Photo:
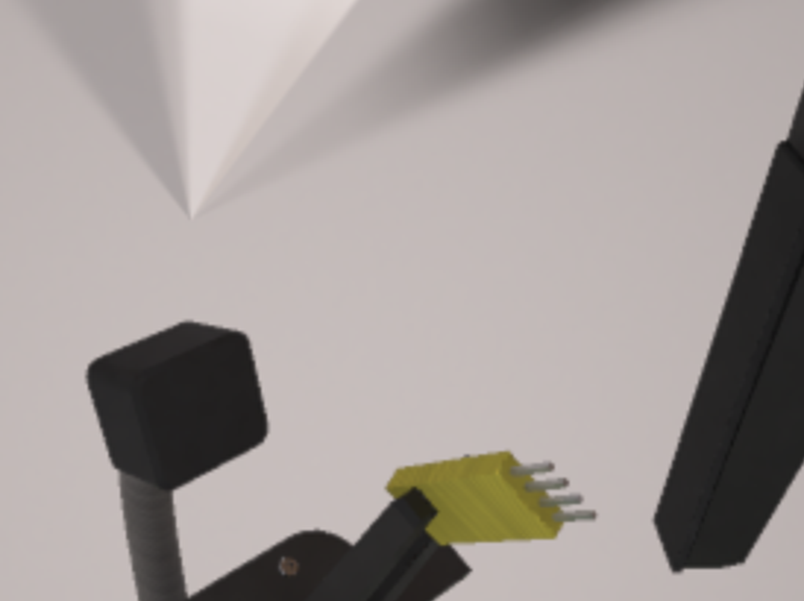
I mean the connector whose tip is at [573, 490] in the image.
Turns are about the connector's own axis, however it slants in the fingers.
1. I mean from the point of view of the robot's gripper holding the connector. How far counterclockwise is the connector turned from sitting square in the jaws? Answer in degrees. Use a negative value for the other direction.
-24

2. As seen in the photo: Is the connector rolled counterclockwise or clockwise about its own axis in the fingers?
counterclockwise
